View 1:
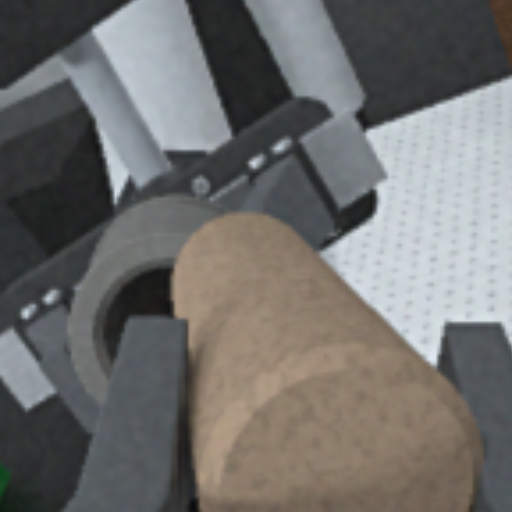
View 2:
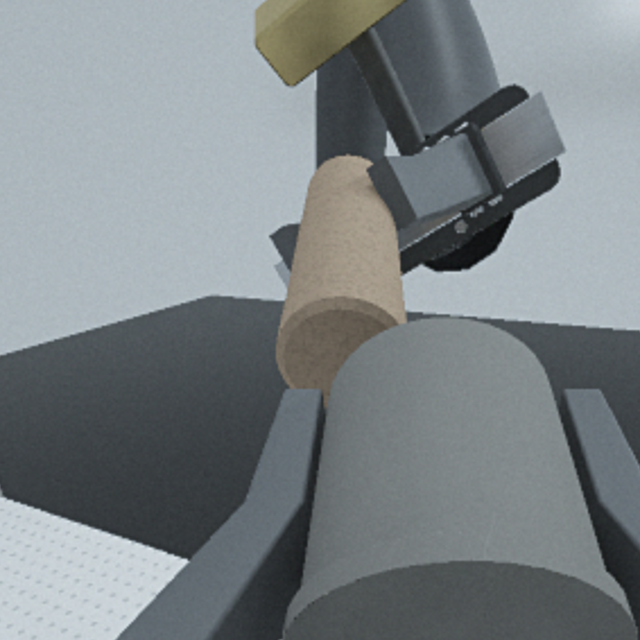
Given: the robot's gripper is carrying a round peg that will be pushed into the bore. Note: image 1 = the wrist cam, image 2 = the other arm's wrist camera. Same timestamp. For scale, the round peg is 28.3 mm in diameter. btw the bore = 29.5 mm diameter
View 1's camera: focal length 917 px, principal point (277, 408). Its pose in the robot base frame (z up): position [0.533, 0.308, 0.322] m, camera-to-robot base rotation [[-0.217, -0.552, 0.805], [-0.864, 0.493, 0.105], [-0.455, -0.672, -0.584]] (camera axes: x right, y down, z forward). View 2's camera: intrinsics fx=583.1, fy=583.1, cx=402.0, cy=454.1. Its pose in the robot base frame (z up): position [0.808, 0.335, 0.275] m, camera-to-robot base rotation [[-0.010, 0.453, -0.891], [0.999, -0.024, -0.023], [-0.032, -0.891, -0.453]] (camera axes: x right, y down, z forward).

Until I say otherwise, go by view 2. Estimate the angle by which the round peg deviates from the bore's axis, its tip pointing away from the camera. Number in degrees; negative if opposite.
-2
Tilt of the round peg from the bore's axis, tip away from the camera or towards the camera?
Towards
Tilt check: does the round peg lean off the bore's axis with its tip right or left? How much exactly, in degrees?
Right, 3°
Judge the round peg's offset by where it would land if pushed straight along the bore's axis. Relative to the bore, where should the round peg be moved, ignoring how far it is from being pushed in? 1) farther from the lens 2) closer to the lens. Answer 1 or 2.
1
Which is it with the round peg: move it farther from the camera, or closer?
Move it farther from the camera, 3.0 mm.
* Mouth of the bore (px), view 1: (173, 337)
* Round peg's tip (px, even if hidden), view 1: (244, 285)
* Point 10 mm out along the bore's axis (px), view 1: (171, 350)
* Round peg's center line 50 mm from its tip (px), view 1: (279, 355)
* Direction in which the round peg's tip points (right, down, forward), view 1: [-0.13, -0.33, 0.94]
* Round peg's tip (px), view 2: (343, 362)
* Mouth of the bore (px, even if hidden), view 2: (439, 413)
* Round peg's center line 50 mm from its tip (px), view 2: (347, 260)
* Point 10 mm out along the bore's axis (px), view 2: (437, 383)
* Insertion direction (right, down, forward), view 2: [0.00, 0.69, -0.72]
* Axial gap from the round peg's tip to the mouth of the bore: 12.2 mm
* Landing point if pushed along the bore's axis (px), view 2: (338, 399)
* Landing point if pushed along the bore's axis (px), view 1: (242, 272)
